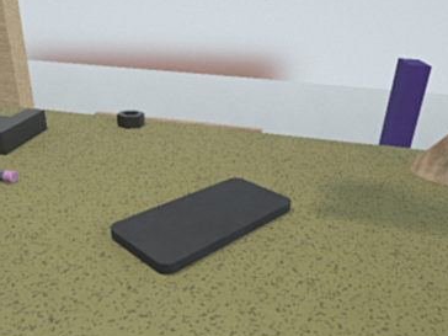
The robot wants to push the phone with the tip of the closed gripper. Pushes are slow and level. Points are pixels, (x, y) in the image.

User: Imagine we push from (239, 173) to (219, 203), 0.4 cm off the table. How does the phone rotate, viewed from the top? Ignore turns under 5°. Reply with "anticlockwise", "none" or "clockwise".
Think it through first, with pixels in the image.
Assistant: In the image, it goes mostly down.
The center of mass is at (207, 216).
The push's line passes through the center of mass.
Pushing down, through the center of mass, slides it with almost no turn.
Answer: none
